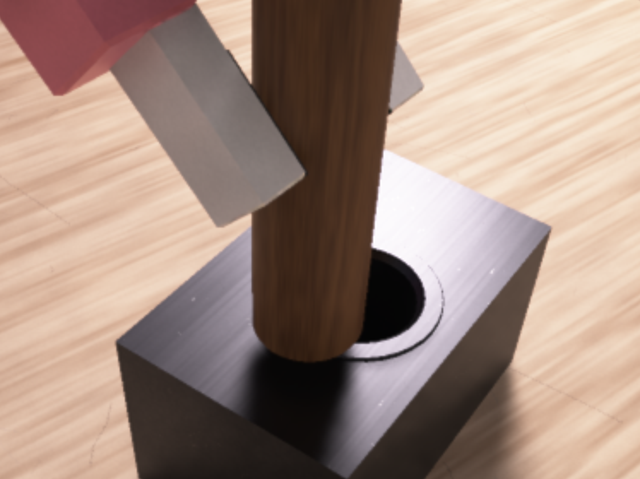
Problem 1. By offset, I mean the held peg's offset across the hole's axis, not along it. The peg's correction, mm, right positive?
11.8 mm
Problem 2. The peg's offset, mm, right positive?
-11.8 mm
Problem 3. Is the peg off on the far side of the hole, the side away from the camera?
No
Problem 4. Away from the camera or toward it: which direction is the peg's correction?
Away from the camera.
